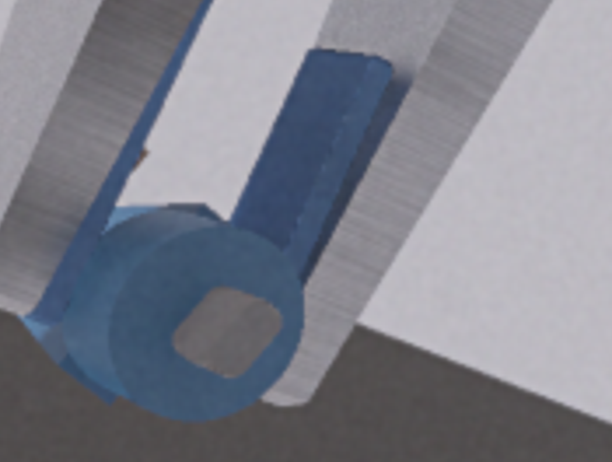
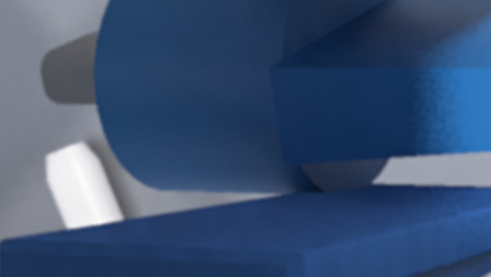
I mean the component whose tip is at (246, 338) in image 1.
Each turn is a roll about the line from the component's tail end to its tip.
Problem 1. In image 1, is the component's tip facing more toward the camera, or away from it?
Toward
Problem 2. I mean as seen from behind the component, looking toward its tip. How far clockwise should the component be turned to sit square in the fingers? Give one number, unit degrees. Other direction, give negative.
18
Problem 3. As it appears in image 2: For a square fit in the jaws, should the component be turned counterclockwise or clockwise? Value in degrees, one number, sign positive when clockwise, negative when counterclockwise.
18
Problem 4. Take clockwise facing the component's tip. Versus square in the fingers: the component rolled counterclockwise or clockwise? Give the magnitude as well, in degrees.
18° clockwise
